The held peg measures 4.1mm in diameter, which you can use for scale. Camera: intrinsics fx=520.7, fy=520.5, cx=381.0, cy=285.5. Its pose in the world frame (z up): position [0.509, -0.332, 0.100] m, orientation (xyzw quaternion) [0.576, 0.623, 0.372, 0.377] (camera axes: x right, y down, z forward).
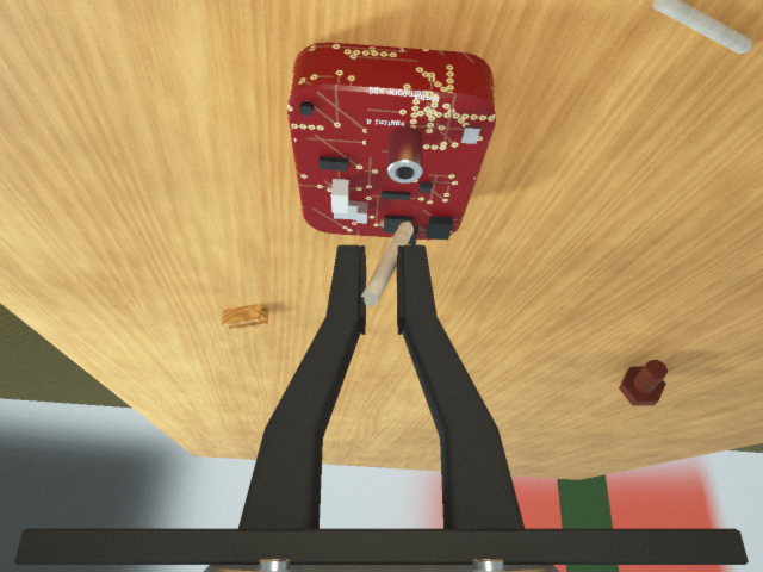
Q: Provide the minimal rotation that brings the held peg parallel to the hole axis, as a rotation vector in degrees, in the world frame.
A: [-17, 23, 0]

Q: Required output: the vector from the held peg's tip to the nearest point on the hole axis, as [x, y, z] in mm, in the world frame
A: [-0.5, -1.5, 0.0]

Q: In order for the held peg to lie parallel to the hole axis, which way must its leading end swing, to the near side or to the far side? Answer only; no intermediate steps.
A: near side

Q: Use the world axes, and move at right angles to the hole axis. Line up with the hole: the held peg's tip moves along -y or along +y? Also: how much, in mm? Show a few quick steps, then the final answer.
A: Move right ≈ -1.5 mm, along [-0.08, 1.00, 0.00]
Move to the far side ≈ -0.6 mm, along [1.00, 0.08, 0.00]
y: -1.5 × 1.0 + -0.6 × 0.08 = -1.5 mm
Answer: -y, 1.5 mm

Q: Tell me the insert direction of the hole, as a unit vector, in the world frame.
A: [0.00, 0.00, -1.00]

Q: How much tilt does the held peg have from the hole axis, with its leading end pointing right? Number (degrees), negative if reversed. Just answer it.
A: 15

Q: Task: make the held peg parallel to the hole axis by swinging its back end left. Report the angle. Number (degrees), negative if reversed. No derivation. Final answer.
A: -15

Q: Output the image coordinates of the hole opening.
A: (404, 172)

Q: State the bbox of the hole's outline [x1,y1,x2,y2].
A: [394, 166, 415, 179]

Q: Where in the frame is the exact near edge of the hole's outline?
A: (405, 166)

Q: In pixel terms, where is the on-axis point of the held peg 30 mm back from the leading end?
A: (375, 288)

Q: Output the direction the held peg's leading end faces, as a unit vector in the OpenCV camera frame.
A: [0.30, -0.60, 0.74]

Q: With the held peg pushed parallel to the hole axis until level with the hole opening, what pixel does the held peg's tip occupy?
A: (409, 174)
